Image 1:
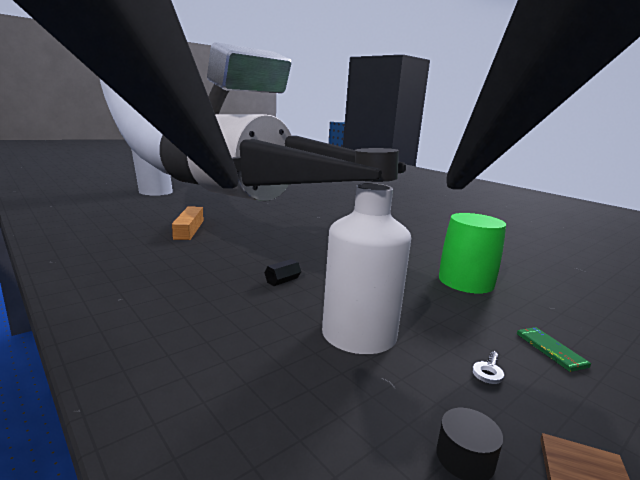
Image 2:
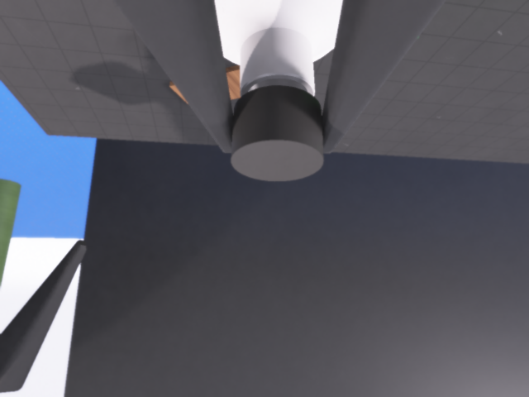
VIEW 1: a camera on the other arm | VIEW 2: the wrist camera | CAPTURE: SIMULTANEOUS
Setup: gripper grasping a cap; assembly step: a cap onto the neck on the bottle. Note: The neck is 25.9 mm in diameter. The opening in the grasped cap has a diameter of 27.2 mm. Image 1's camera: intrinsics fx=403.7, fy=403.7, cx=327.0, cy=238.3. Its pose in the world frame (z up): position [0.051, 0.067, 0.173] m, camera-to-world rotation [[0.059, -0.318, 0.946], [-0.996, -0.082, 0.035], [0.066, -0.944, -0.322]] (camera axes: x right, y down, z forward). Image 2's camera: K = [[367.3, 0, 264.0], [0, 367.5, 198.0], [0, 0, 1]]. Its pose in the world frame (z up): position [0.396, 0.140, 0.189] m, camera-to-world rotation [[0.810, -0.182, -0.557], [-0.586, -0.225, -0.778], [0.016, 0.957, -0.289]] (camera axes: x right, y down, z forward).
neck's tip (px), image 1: [374, 186]
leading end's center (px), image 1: [375, 178]
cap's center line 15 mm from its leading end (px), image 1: [376, 156]
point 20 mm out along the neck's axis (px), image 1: [377, 158]
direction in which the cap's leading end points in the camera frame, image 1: [0.01, 0.95, 0.31]
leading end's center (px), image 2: [277, 112]
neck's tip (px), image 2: [277, 96]
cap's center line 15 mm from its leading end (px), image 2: [277, 151]
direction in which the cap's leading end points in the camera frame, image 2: [0.02, -0.94, 0.35]
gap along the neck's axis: 6.1 mm
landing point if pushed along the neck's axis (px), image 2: [276, 97]
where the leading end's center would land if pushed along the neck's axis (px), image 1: [375, 186]

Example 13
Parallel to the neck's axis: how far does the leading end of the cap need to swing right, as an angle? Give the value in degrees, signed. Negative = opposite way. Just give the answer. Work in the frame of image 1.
-4

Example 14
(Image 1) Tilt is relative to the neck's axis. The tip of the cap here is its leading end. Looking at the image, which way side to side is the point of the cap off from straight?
Right
